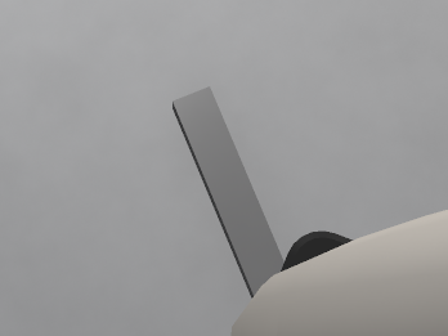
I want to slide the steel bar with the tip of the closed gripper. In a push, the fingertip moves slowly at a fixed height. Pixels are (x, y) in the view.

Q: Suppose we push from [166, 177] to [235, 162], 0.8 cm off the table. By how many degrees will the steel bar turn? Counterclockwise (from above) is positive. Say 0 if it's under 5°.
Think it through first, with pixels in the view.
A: In the view, it goes mostly right.
The center of mass is at [232, 195].
The push's line passes above the center of mass.
Pushing right, above the center of mass, turns it clockwise.
Answer: -23
